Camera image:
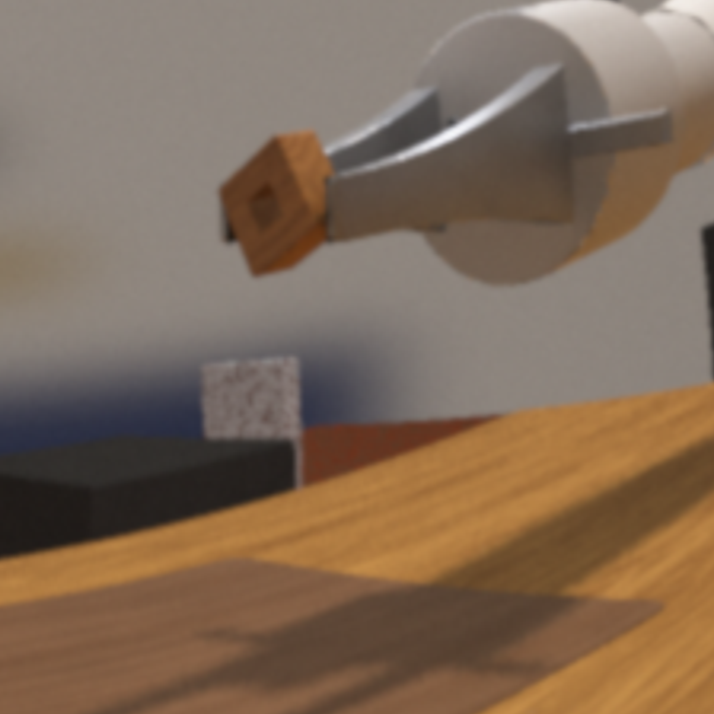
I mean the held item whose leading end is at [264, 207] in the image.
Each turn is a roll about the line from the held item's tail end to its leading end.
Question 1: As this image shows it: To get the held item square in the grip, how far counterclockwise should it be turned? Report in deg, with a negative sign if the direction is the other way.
-30
